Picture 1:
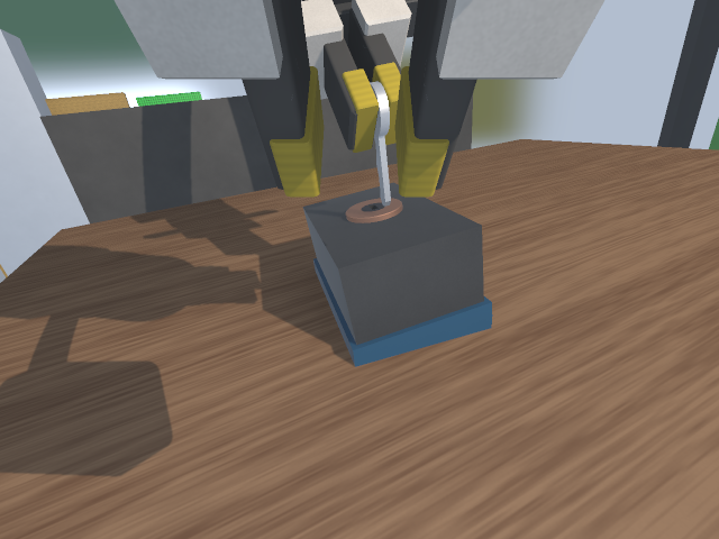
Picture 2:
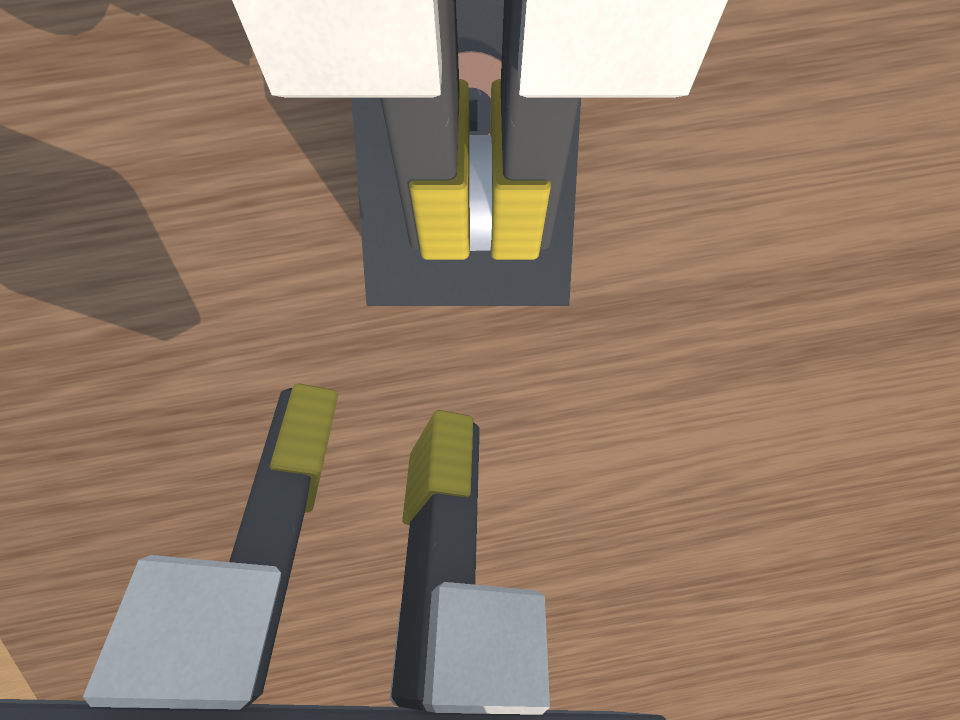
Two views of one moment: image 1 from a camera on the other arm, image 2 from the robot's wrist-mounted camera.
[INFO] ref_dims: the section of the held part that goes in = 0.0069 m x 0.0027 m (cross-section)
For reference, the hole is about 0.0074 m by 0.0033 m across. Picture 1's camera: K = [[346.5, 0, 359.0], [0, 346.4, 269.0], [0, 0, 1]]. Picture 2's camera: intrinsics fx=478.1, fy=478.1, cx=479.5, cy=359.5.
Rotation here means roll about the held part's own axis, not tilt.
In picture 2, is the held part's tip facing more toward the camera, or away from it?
away
